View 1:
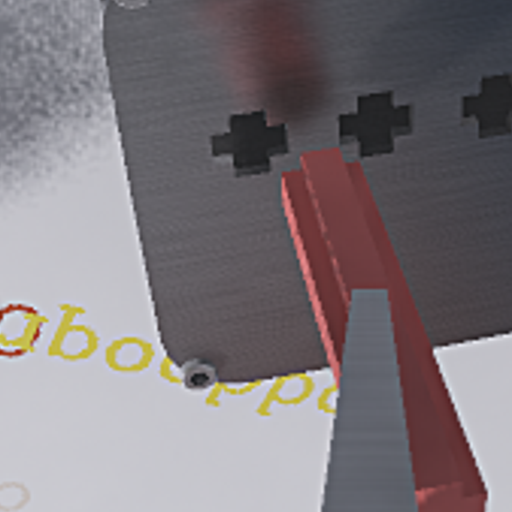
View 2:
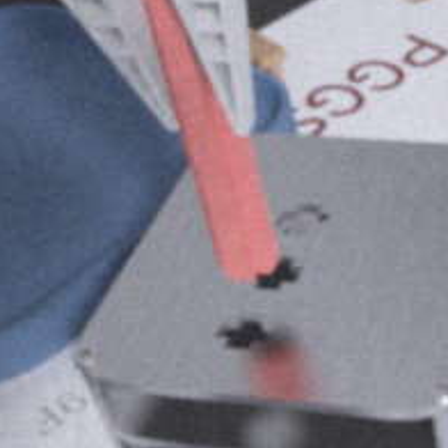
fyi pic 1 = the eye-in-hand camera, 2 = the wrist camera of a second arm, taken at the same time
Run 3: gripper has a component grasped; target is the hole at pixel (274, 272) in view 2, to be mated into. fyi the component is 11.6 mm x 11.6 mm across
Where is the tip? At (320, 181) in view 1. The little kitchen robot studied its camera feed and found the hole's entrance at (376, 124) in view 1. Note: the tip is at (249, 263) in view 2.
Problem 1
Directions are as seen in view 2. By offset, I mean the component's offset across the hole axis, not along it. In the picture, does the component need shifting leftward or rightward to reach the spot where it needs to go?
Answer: It needs shifting rightward.
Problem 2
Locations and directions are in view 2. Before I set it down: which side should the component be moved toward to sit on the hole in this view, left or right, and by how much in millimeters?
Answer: Right, 4.7 millimeters
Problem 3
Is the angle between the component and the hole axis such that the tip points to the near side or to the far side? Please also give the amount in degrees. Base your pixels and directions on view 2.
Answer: 0.1° to the far side
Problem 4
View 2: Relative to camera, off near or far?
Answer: Near
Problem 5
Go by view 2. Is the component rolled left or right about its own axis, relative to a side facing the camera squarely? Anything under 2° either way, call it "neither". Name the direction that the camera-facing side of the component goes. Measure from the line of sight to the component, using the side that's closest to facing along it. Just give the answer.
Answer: left
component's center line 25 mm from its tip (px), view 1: (359, 296)
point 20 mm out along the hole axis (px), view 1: (409, 202)
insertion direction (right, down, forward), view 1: [-0.23, -0.60, 0.77]
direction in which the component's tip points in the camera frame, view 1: [-0.23, -0.60, 0.76]
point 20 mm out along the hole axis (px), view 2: (255, 196)
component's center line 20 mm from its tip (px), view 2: (227, 180)
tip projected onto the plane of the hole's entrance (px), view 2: (261, 304)
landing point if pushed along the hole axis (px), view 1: (306, 139)
